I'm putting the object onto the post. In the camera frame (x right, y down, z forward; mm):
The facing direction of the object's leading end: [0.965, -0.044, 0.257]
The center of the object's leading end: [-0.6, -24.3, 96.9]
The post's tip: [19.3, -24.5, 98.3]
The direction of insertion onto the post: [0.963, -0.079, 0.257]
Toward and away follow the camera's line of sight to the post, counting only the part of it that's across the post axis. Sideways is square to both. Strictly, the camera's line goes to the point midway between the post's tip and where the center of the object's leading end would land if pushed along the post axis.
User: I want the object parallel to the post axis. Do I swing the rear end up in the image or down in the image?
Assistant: down

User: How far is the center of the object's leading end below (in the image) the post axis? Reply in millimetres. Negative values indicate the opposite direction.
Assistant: -0.4

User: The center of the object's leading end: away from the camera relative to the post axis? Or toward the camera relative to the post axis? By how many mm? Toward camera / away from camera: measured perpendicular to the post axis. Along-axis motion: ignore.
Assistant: away, 4.0 mm
